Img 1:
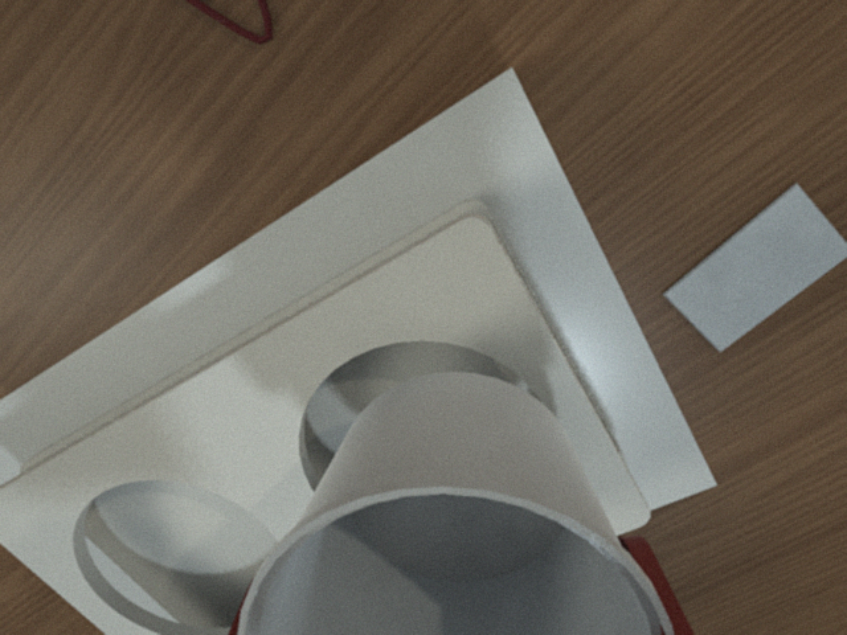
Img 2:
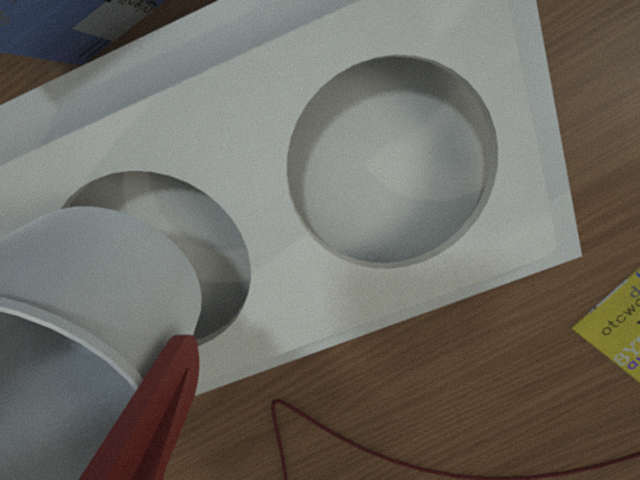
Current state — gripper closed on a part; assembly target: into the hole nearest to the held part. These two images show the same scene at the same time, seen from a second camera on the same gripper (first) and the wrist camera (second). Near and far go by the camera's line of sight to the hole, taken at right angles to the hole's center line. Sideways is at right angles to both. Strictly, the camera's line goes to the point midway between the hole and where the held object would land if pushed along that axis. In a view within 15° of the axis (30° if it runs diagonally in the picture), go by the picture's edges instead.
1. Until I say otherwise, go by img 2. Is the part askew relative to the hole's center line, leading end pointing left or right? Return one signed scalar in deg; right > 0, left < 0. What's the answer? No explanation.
-5
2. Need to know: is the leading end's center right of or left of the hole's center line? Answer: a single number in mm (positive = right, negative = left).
-4.5
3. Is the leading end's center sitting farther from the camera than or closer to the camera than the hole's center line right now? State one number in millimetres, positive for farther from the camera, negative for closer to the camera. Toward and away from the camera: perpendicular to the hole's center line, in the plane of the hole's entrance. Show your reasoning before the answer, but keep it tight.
Img 2: leading end at (108, 291), hole at (151, 269)
Img 1: leading end at (456, 483), hole at (425, 456)
Let g be the gap along the axis, d the offset away from img 2's camera, and s the offset to the right in img 2
s ≈ -4.5 mm
In img 2 it looks 12.5 mm out along the axis: 0.54 g + 0.84 d + 0.03 s = 12.5
In img 1 it looks 5.2 mm out along the axis: 0.62 g - 0.65 d - 0.44 s = 5.2
Solving: g = 12.5 mm, d = 7.0 mm
So: +7.0
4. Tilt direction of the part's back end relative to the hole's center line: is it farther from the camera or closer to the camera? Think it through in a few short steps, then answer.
If it were straight, the part would be seen about 38° from end-on
It's seen about 43° from end-on
Its back end leans 43 - 38 = 5° farther from the camera, so its leading end points closer to the camera
So: farther
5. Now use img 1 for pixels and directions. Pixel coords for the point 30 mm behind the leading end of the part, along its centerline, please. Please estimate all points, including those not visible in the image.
(453, 588)
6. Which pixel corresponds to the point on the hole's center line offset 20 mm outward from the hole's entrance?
(420, 516)
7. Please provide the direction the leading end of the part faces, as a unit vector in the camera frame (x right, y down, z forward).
[0.08, -0.27, 0.96]
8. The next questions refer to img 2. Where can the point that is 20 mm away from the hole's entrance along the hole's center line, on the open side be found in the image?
(124, 299)
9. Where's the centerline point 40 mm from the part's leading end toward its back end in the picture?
(17, 403)
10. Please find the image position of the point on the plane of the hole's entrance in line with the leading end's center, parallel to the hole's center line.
(127, 273)
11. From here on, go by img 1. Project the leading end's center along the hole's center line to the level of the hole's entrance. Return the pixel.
(456, 449)
